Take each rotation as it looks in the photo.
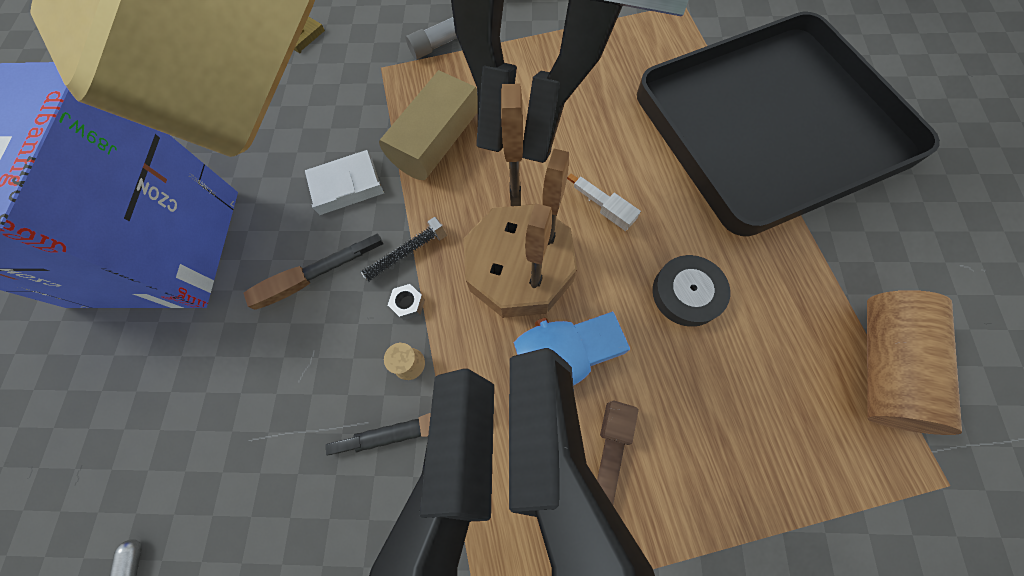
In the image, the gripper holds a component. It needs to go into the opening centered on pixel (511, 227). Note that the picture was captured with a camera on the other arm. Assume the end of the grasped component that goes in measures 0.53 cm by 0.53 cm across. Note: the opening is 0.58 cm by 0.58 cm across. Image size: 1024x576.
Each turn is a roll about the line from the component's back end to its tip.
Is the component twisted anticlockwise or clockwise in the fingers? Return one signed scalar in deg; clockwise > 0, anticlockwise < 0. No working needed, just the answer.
-18
